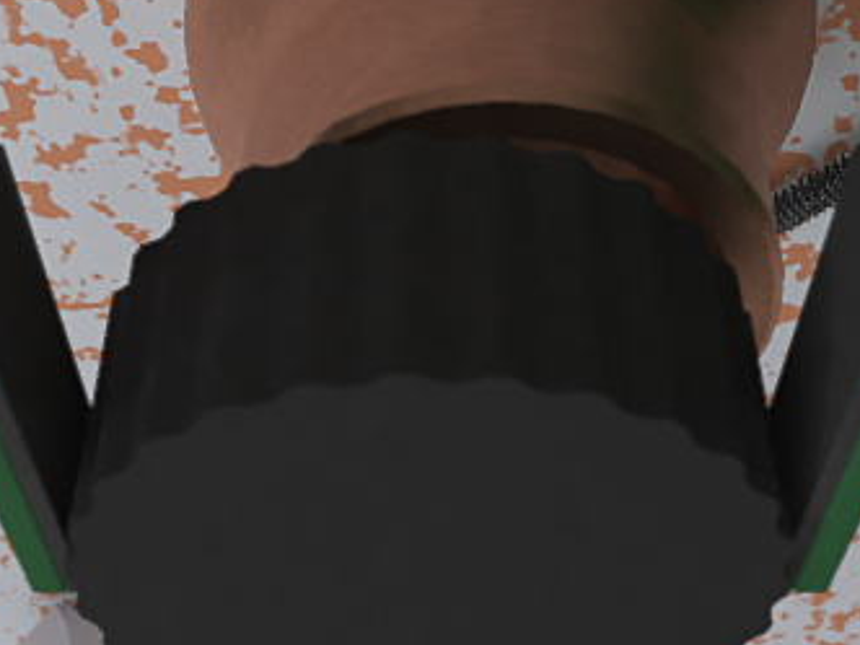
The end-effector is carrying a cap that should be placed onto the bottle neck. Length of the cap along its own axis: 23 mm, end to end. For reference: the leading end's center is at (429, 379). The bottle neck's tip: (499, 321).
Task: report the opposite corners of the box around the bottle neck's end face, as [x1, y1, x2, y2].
[231, 101, 772, 482]
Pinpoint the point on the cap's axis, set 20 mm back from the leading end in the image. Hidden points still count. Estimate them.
(429, 570)
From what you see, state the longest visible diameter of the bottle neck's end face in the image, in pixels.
541 px
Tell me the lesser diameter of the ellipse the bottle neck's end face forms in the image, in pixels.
380 px
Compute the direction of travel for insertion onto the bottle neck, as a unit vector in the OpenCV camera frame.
[0.02, -0.79, 0.61]
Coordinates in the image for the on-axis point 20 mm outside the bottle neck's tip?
(501, 494)
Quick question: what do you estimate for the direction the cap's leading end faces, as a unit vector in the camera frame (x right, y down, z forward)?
[0.00, -0.81, 0.58]
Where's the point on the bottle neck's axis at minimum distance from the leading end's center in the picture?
(500, 383)
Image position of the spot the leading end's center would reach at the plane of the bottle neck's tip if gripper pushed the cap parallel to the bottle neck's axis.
(431, 318)
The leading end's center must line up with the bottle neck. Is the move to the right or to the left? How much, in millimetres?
right, 6.4 mm
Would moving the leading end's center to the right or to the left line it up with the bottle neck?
right
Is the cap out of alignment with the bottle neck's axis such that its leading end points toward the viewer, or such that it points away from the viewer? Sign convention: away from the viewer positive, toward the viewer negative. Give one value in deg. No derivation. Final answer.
-2
